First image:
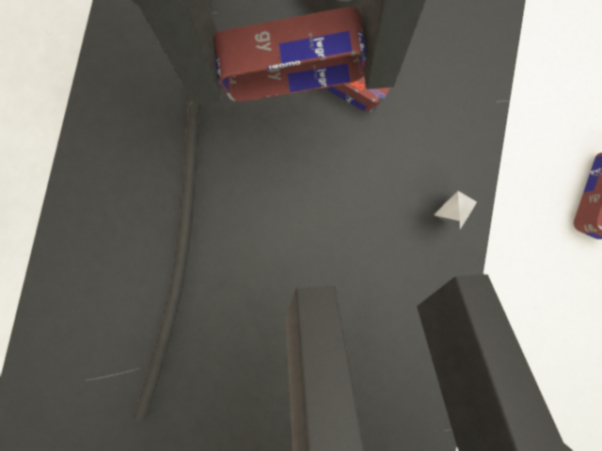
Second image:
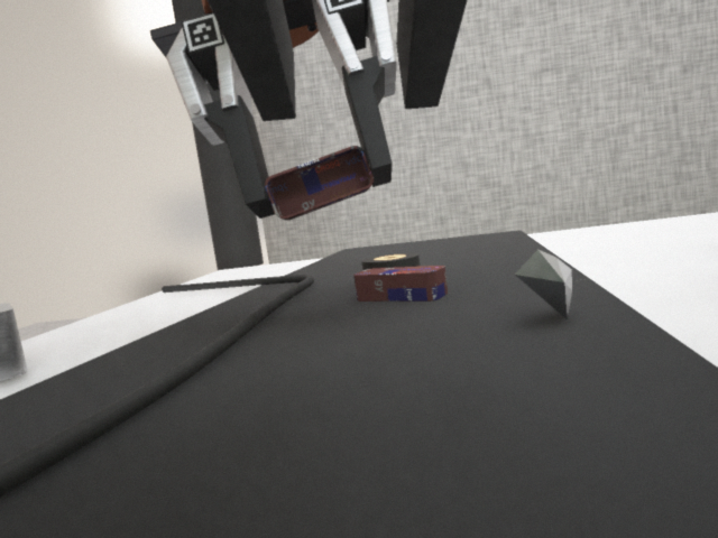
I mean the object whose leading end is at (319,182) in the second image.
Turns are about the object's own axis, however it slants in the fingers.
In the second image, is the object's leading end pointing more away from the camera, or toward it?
Toward
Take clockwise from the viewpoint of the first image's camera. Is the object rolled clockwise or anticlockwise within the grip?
Anticlockwise
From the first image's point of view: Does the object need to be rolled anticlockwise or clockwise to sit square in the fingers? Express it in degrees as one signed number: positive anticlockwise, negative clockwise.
-5
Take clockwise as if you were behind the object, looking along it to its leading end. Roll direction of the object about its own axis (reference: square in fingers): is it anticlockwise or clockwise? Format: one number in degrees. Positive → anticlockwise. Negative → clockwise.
-5
